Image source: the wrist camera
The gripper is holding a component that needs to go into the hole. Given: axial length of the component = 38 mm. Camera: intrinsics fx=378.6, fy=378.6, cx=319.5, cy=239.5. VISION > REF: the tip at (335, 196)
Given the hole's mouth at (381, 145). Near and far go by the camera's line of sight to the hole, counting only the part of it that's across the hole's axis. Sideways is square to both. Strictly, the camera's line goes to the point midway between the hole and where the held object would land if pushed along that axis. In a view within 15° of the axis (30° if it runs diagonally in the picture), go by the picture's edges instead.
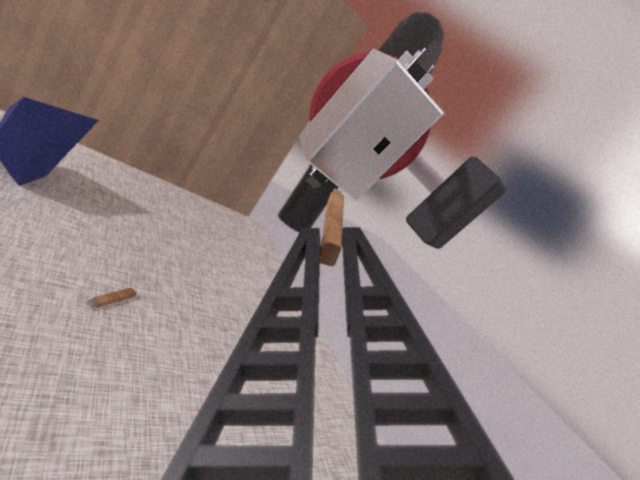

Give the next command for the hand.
Tilt the component's back end 10° right and 8° farther from the camera, pivoting on its tip. Turn it 26° clockwise, as seen from its back end. Shift the component 22.5 mm right and 6.3 mm closer to the camera. Then guide it straight in.

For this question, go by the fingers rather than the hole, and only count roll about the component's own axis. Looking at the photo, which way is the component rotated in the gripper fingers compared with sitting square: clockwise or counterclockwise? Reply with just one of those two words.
clockwise

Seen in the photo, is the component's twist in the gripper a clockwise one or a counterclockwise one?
It's a clockwise twist.

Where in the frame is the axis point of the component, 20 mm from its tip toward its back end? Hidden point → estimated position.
(333, 222)

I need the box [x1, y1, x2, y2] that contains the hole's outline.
[372, 136, 390, 154]

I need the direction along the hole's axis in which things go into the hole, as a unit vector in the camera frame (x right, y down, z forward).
[-0.14, -0.54, 0.83]

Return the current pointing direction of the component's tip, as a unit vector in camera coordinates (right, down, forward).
[0.08, -0.52, 0.85]

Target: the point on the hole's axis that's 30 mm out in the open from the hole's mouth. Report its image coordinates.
(411, 181)

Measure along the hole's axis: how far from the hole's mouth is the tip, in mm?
2.7 mm

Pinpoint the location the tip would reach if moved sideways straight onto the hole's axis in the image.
(383, 148)

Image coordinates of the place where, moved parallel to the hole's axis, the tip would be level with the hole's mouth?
(334, 192)
